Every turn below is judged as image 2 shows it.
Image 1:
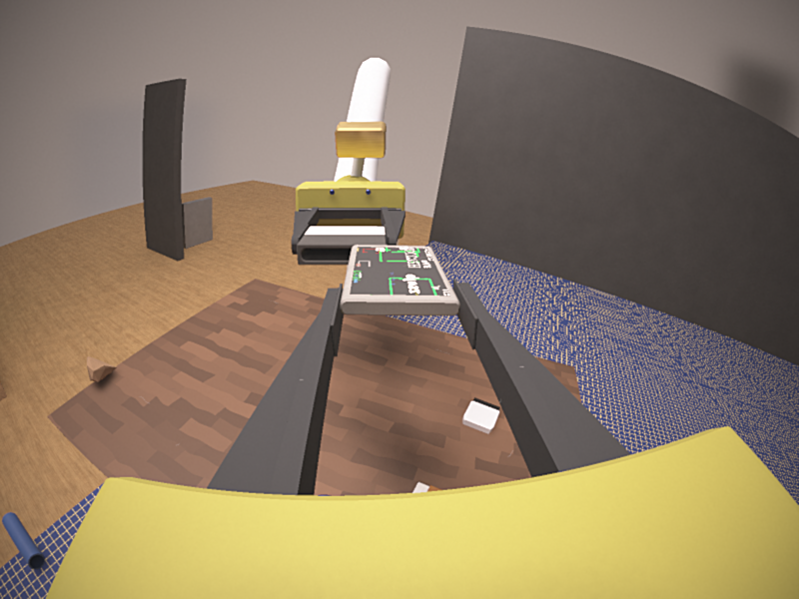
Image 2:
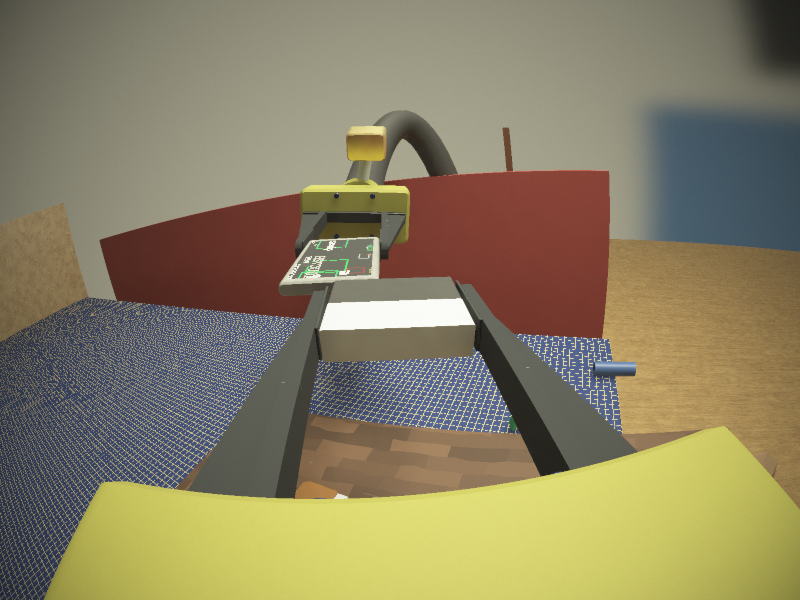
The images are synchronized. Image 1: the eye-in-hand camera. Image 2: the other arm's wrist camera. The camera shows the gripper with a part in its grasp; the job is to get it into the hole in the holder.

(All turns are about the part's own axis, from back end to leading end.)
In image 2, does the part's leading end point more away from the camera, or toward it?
toward

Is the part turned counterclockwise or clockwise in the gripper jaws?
counterclockwise

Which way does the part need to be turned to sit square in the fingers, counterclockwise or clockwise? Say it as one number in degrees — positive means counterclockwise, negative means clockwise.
-4
